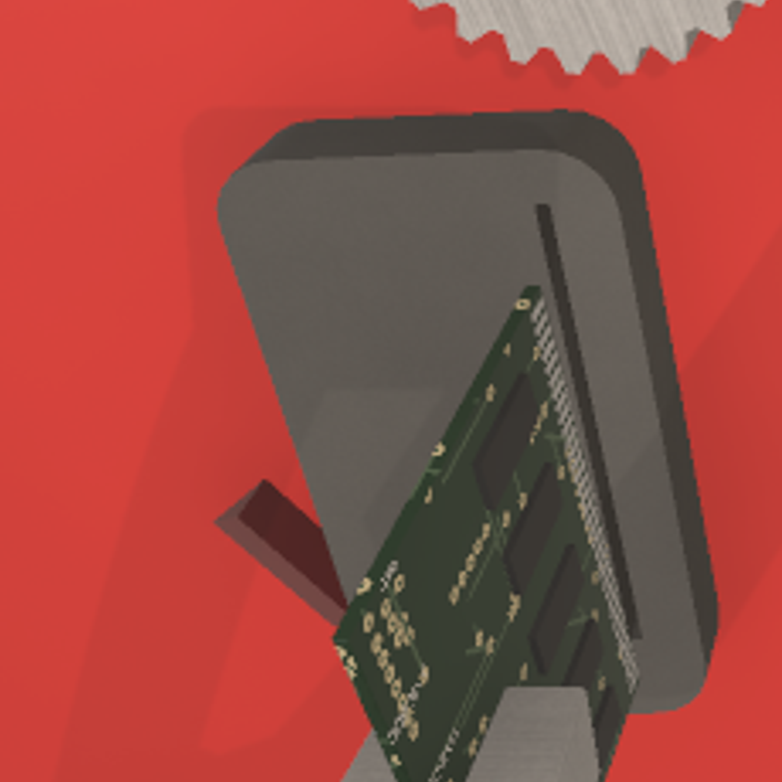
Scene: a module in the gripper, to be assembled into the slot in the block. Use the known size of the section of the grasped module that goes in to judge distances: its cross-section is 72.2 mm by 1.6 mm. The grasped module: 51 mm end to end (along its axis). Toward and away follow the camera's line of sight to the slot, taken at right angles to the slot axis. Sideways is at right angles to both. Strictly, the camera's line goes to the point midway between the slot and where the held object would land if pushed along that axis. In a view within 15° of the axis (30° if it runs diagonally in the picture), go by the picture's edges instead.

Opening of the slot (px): [593, 441]
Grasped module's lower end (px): [590, 504]
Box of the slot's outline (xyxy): [535, 212, 641, 634]
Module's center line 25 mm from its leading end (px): [525, 659]
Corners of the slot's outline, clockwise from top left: [535, 213], [551, 212], [641, 633], [628, 634]
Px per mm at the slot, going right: 7.4
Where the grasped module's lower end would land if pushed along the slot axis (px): [615, 438]
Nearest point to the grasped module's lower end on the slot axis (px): [566, 506]
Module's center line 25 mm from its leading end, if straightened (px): [539, 635]
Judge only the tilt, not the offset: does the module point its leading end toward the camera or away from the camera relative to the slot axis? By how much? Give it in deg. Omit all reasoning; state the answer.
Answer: Toward, 10.8 deg
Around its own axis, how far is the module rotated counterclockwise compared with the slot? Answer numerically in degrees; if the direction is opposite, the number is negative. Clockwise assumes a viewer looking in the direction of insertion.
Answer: -2.6
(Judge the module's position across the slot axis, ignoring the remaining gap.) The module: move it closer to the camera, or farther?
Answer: Farther
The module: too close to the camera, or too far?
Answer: Too close
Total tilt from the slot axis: 10.8 deg
